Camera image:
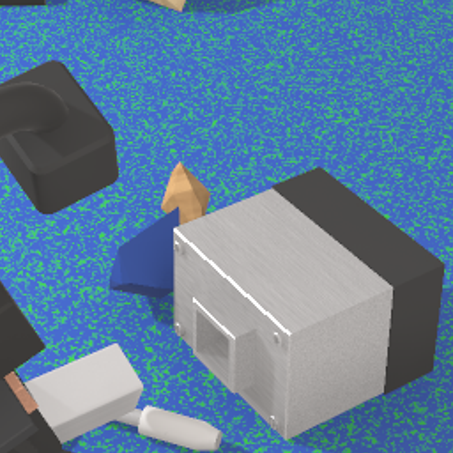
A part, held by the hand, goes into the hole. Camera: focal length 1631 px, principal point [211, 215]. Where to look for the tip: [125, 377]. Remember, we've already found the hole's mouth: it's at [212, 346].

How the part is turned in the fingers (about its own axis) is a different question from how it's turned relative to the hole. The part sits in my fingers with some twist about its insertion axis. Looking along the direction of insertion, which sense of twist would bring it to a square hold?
Counterclockwise
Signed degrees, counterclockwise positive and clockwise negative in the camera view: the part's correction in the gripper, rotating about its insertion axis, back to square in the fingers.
8°
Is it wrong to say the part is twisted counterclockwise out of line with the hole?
Yes
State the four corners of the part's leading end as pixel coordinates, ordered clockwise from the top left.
[116, 341], [144, 386], [133, 412], [106, 368]
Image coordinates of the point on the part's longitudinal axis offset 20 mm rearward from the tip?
[77, 398]
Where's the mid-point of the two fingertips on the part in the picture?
[23, 433]
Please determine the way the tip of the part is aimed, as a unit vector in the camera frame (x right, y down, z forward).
[0.83, -0.33, 0.46]
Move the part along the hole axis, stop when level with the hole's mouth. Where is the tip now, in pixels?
[208, 339]
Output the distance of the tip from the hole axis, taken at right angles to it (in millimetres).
3
